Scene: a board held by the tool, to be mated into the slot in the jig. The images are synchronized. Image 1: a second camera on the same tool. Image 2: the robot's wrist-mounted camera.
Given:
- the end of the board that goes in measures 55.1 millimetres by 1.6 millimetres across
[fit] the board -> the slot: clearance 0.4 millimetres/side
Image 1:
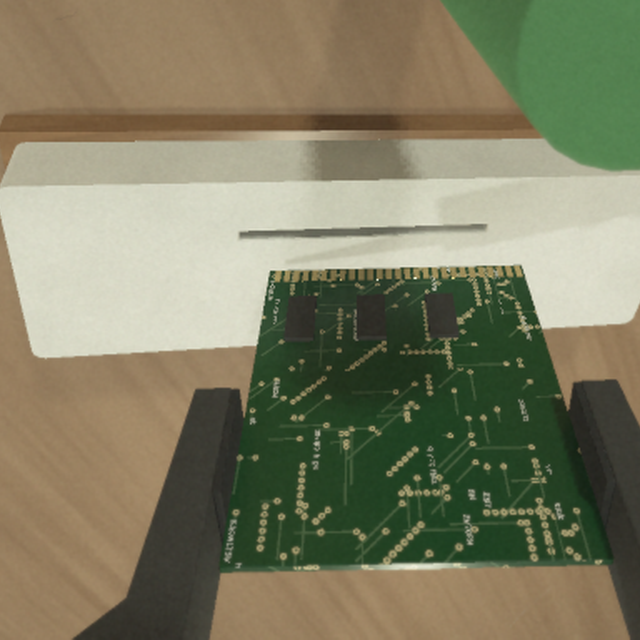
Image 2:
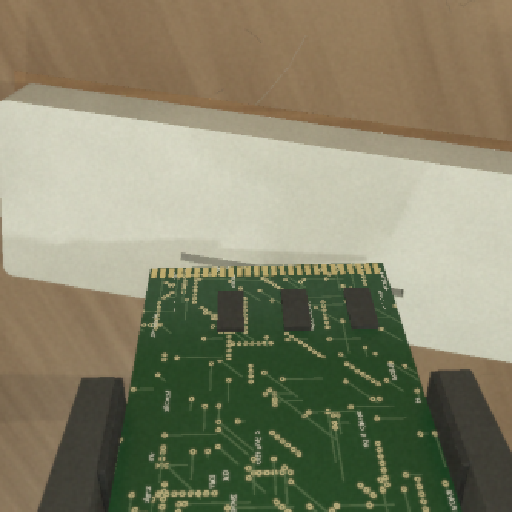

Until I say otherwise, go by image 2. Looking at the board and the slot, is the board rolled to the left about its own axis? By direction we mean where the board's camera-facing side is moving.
yes
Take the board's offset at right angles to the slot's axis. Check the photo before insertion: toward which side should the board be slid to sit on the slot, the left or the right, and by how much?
The right, 6.0 mm
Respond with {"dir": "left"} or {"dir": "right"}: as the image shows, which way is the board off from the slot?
{"dir": "left"}
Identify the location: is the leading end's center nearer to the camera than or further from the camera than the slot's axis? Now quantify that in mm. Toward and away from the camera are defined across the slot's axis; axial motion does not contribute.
nearer, 5.2 mm
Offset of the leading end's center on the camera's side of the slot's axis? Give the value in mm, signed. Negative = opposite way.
5.2
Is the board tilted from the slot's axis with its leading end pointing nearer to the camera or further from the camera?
nearer
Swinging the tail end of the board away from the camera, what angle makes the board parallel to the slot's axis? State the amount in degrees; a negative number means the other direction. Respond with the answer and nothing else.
-5
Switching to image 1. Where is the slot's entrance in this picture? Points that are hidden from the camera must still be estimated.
[366, 232]
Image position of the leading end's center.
[395, 270]
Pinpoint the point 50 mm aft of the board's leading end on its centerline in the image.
[409, 470]
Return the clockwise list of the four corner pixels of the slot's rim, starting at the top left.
[239, 232], [487, 224], [485, 232], [239, 240]
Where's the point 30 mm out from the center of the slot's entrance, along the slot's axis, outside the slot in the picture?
[392, 339]
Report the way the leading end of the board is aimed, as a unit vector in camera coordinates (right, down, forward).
[-0.01, -0.47, 0.88]
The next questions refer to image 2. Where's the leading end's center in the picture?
[266, 267]
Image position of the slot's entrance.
[290, 275]
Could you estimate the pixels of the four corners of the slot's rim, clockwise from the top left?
[181, 253], [403, 290], [401, 298], [181, 261]
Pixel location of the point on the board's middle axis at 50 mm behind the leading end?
[279, 451]
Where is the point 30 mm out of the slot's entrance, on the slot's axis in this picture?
[279, 353]
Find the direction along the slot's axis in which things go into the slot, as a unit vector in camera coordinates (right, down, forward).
[0.15, -0.37, 0.92]
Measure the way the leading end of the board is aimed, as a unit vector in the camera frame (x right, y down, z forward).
[-0.01, -0.47, 0.88]
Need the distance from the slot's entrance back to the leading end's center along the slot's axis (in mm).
6.7 mm
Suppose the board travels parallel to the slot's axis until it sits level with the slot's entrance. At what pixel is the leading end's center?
[269, 253]
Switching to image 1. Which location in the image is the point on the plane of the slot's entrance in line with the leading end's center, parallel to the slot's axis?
[389, 249]
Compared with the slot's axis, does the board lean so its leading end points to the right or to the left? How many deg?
right, 7°
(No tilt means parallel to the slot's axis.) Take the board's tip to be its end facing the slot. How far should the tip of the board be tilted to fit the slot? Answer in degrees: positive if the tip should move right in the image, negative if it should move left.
-7°
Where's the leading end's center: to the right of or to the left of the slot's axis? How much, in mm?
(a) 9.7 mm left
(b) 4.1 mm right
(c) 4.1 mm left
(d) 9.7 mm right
b
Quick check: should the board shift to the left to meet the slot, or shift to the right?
It should shift to the left.
